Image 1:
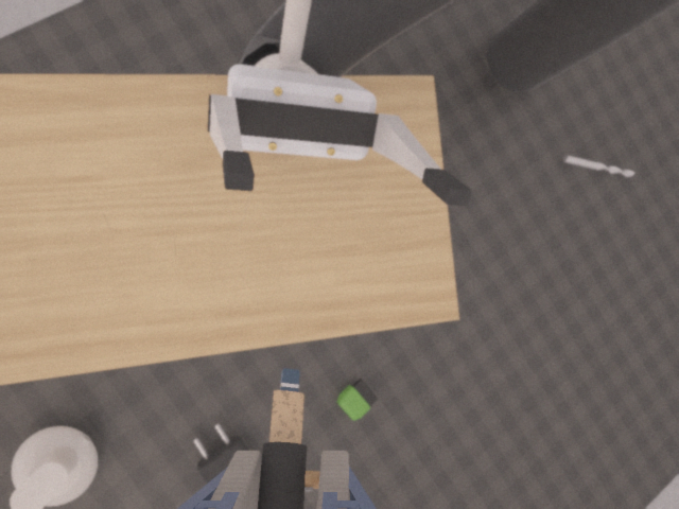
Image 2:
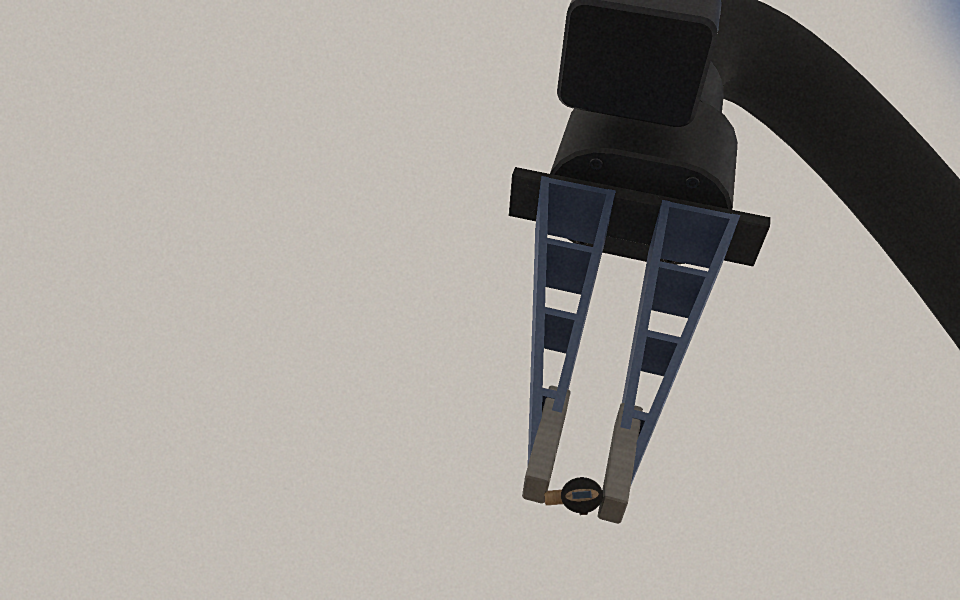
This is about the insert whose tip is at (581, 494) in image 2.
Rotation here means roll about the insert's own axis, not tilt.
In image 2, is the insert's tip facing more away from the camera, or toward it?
toward

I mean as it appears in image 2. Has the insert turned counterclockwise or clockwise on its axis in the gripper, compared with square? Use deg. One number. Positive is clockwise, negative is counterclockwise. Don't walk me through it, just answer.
-19
